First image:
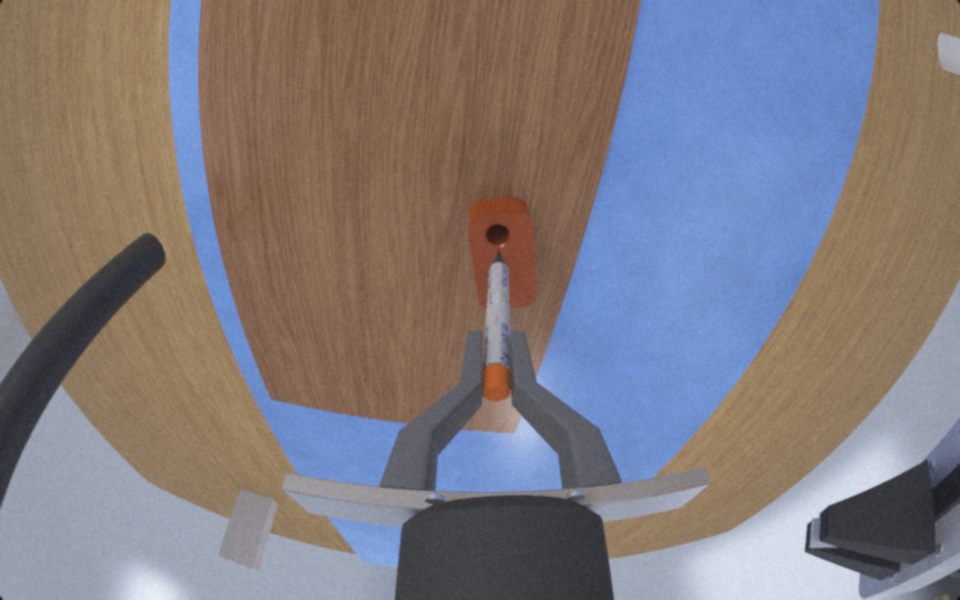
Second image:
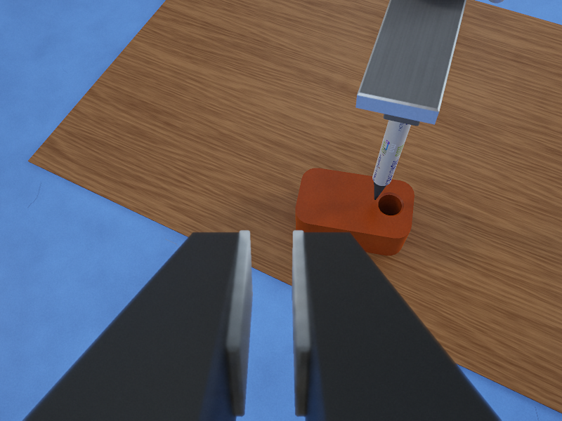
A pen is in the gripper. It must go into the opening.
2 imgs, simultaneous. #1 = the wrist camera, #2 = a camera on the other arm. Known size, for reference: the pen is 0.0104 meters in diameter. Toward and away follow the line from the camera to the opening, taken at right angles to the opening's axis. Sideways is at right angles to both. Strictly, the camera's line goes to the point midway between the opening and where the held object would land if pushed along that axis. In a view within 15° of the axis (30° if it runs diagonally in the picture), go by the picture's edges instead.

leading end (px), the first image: [499, 251]
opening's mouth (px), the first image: [497, 235]
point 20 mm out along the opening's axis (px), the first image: [499, 251]
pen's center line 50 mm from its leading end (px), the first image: [498, 298]
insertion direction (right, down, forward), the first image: [0.00, -0.58, 0.81]
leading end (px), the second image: [375, 199]
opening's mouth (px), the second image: [390, 204]
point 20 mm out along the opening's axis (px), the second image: [396, 187]
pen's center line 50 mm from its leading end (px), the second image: [391, 148]
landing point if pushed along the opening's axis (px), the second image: [374, 201]
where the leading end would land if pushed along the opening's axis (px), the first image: [498, 249]
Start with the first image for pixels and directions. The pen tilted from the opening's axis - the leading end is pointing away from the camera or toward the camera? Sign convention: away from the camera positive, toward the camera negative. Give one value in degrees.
1
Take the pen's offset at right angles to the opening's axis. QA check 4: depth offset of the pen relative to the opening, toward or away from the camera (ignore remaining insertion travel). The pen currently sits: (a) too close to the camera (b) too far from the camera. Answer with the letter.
b
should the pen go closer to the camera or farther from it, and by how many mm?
closer to the camera, 9 mm
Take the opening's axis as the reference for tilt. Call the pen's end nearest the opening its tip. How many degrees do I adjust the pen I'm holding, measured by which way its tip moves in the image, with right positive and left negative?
-3°
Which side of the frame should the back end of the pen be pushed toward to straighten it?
Right
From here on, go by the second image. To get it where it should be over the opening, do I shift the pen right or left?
right
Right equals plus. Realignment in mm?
9 mm
